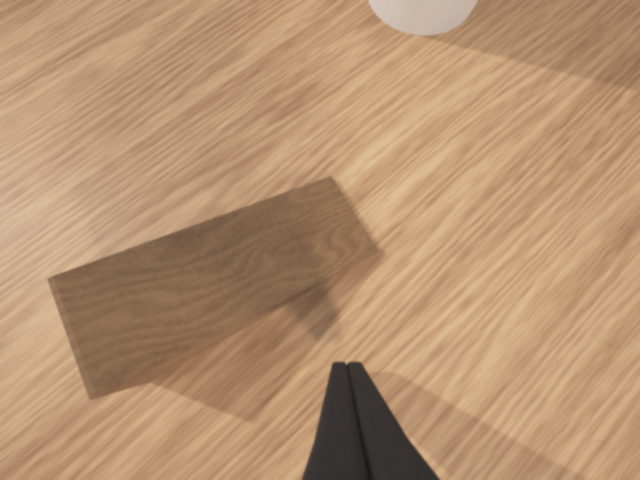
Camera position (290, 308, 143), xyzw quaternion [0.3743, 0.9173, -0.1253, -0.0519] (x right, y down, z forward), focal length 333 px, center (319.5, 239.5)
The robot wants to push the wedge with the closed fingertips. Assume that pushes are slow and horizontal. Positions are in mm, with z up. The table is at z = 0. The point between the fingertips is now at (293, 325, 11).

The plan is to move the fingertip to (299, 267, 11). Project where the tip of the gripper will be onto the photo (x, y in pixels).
(231, 271)

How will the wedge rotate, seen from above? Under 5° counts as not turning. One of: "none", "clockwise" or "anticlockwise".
anticlockwise

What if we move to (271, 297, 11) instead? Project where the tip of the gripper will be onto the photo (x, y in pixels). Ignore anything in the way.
(333, 276)

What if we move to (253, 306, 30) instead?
(390, 250)
